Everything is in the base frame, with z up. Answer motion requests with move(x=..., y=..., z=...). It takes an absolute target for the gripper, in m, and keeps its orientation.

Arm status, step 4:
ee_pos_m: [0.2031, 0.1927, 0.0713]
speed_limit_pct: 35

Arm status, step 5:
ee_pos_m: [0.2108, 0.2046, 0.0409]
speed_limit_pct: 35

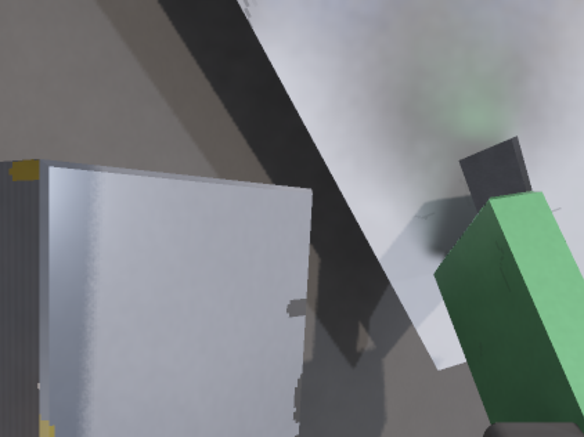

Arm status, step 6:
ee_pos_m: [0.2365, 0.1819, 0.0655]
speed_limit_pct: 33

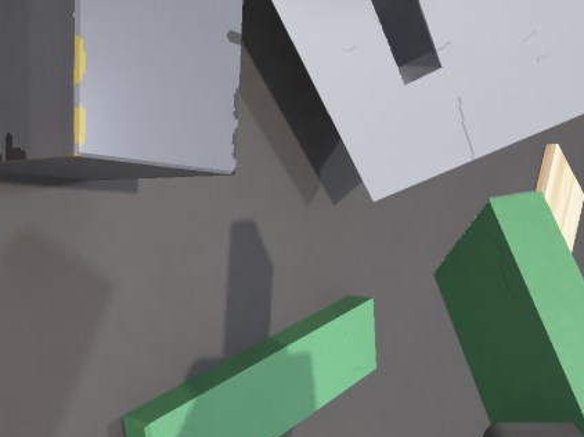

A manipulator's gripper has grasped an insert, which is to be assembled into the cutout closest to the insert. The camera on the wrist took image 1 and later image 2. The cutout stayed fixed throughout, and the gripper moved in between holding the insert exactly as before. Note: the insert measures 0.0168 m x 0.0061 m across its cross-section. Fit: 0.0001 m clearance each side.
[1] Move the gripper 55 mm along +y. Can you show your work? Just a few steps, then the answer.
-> Now at [0.2365, 0.1819, 0.0655]
Move by [0.0000, 0.0550, 0.0000]
x: 0.2365 + 0.0000 = 0.2365
y: 0.1819 + 0.0550 = 0.2369
z: 0.0655 + 0.0000 = 0.0655
So: move(x=0.2365, y=0.2369, z=0.0655)
